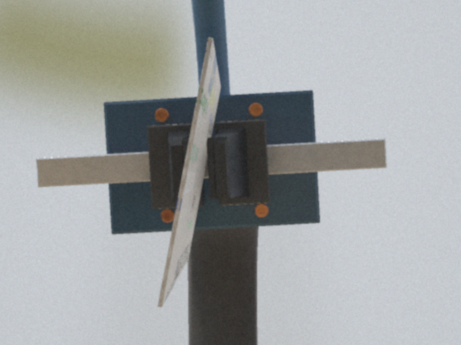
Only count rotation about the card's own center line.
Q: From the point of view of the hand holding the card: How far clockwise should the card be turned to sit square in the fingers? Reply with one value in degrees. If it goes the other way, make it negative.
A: +14

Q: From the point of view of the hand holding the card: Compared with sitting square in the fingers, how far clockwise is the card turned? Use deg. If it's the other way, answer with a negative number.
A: -14
